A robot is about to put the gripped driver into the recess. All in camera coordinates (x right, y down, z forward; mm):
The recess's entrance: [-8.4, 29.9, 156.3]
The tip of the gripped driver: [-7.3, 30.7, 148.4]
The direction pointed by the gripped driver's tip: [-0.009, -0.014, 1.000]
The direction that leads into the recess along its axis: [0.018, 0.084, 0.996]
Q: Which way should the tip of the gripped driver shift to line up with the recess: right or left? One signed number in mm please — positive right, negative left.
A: -1
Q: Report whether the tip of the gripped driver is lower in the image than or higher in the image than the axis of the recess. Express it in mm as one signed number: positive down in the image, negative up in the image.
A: +1
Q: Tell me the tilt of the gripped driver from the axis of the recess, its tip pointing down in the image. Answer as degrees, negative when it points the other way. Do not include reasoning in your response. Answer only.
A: -6
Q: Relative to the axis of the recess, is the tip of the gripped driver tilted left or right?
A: left
